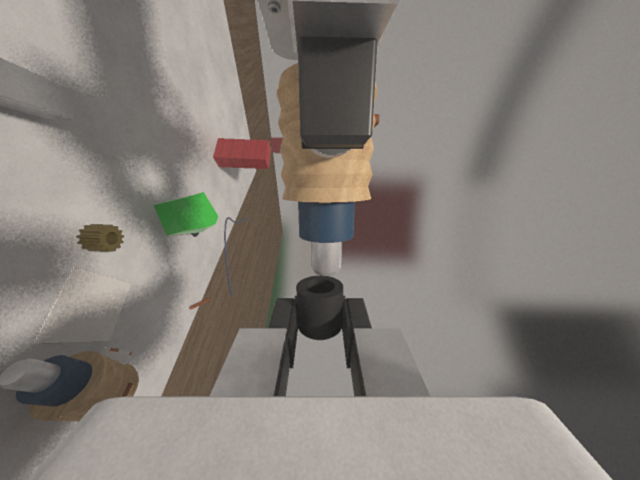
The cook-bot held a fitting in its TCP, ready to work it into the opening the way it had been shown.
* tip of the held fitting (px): [326, 270]
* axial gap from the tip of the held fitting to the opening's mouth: 8 mm
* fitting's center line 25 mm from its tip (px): [326, 220]
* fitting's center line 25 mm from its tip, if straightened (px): [326, 220]
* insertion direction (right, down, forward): [0.01, 0.96, 0.27]
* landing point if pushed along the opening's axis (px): [326, 285]
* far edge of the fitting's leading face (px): [325, 265]
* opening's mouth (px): [319, 285]
